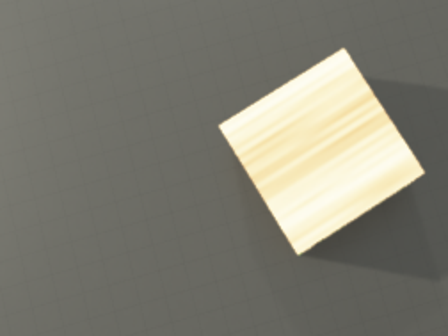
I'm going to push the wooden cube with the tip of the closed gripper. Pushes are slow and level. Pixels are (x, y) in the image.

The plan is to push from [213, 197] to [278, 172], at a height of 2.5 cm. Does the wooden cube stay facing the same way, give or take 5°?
Yes
